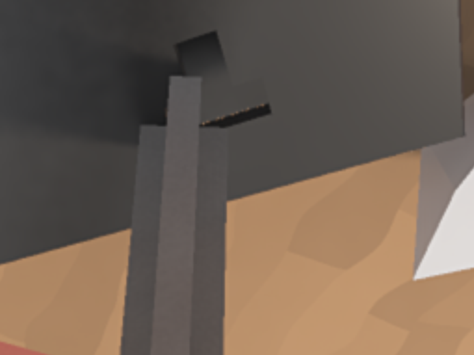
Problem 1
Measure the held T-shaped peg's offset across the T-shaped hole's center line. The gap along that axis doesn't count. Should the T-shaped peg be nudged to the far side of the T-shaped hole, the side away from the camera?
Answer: No

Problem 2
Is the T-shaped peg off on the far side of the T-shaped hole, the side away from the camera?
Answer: Yes

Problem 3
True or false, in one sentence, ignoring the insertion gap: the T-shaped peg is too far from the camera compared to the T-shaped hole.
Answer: True, it is too far from the camera.

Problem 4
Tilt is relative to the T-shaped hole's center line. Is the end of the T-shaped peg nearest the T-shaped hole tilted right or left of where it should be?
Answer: right

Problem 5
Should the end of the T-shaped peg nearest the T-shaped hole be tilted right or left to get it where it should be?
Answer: left

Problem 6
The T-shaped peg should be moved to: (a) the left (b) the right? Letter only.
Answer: b

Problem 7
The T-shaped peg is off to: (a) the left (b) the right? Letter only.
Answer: a

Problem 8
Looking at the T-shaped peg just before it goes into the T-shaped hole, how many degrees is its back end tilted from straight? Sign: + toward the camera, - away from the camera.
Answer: -8°

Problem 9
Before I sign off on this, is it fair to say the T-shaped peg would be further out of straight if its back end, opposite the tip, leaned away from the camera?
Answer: Yes

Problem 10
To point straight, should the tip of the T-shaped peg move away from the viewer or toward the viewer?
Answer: away

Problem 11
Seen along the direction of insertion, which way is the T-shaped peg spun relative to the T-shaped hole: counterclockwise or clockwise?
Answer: It's spun clockwise.

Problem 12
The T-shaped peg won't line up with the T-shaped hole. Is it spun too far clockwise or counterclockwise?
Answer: It's spun 19° too far clockwise.
